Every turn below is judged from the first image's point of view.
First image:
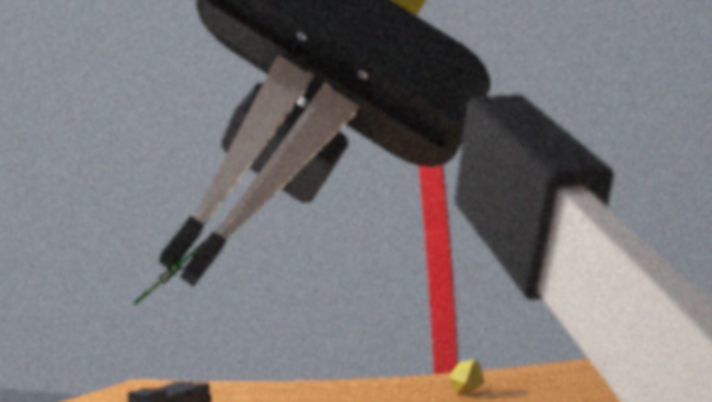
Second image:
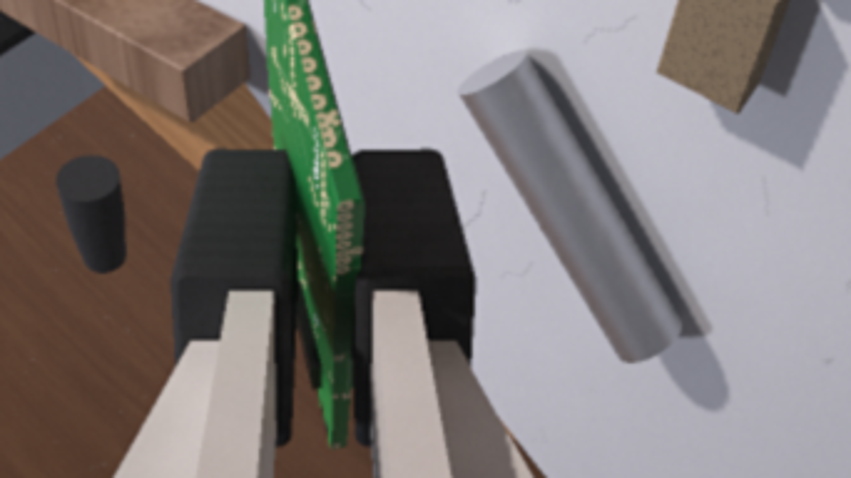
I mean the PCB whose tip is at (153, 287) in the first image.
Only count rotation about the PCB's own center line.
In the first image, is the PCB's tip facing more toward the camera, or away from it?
Toward
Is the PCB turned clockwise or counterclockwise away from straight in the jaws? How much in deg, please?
13° clockwise
